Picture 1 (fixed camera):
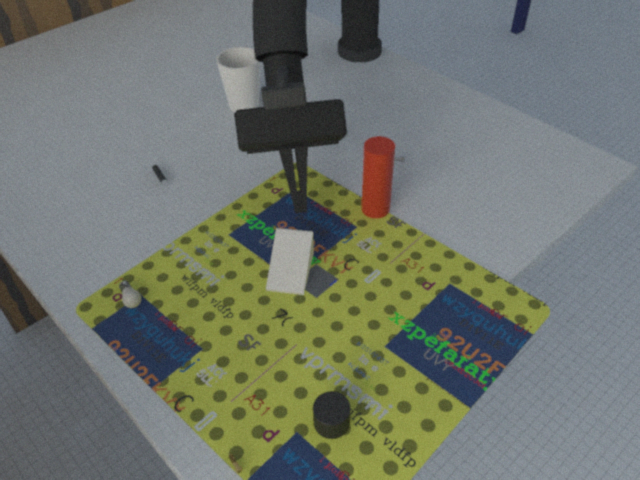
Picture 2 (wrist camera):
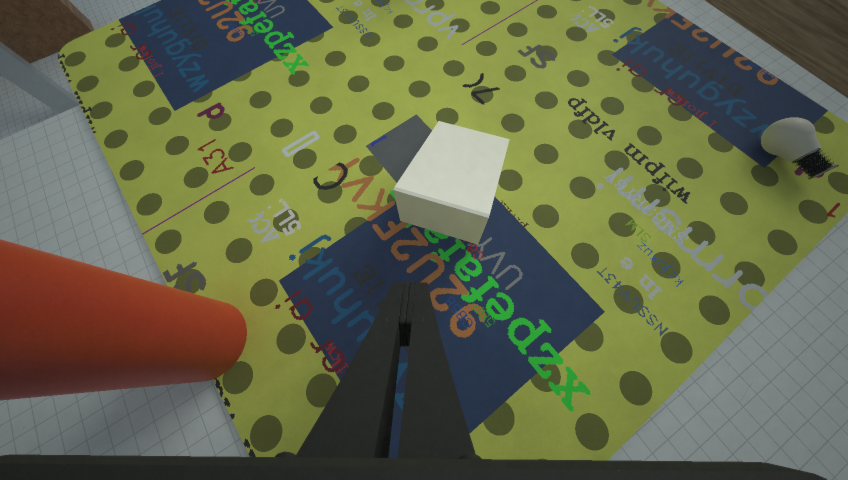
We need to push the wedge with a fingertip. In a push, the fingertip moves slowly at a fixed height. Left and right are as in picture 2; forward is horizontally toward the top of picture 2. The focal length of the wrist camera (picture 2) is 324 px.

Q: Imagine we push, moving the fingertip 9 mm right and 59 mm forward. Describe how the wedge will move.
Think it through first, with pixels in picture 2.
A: The push goes from [410, 292] to [428, 184].
In picture 2, it goes mostly up.
The center of mass is at [453, 183]. Projected to the push's height, it's at [454, 168].
The push's line passes left of the center of mass.
Pushing up, left of the center of mass, turns it clockwise.
Answer: It slides, and turns clockwise by about 5° (seen from above).

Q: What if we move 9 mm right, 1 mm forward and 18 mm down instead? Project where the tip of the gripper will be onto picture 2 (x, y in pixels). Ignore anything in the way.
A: [429, 296]

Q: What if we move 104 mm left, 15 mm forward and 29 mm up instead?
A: [160, 243]

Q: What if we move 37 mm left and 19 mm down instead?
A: [344, 299]

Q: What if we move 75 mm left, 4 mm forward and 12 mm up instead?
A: [244, 279]

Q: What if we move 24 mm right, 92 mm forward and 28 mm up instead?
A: [458, 96]
